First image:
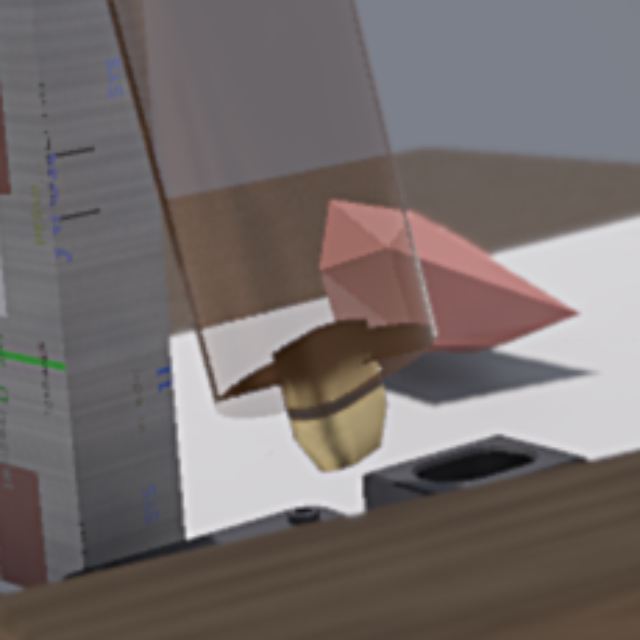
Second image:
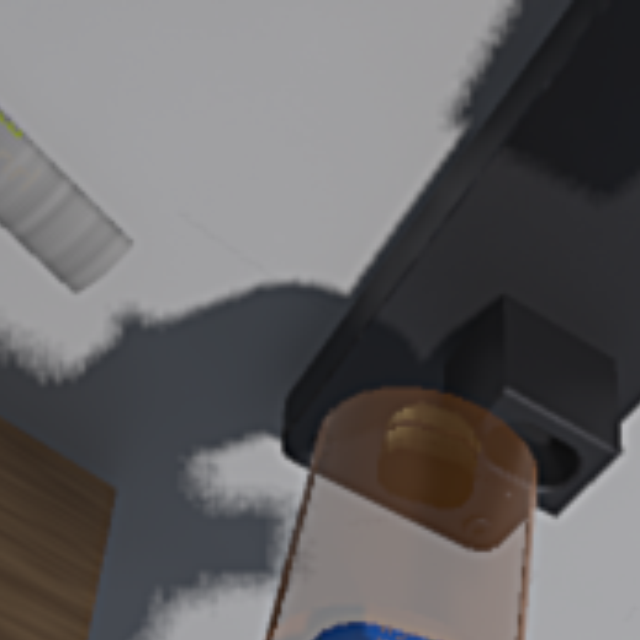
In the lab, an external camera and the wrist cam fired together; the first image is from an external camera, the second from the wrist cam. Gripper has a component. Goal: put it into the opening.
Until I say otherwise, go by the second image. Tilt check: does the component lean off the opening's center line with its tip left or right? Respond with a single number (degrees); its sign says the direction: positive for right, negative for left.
3.8

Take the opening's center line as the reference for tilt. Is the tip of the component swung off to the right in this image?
Yes.
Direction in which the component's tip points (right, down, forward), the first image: [0.24, 0.95, 0.19]
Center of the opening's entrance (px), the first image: (475, 463)

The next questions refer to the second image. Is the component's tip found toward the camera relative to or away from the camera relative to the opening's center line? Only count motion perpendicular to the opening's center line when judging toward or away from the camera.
Toward
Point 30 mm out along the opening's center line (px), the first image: (458, 159)
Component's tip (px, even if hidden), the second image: (434, 423)
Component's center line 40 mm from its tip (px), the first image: (243, 40)
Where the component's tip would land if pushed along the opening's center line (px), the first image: (353, 498)
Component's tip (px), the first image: (350, 457)
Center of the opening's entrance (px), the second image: (531, 458)
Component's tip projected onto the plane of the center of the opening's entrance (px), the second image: (435, 401)
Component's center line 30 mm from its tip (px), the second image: (408, 578)

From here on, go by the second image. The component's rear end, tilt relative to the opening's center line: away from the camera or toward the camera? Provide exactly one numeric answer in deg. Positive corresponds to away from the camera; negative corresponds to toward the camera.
-9.5

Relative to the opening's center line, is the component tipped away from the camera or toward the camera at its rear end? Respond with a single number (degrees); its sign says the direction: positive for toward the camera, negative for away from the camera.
9.5

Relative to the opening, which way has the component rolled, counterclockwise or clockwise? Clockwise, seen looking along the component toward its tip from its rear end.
Counterclockwise

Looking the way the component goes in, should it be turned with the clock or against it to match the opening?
With it

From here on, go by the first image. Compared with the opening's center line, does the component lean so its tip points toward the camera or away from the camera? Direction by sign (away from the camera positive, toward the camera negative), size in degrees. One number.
1.3

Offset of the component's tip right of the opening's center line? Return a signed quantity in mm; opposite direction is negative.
-11.8

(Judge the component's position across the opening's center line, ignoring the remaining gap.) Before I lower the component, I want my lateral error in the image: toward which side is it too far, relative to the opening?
The left.
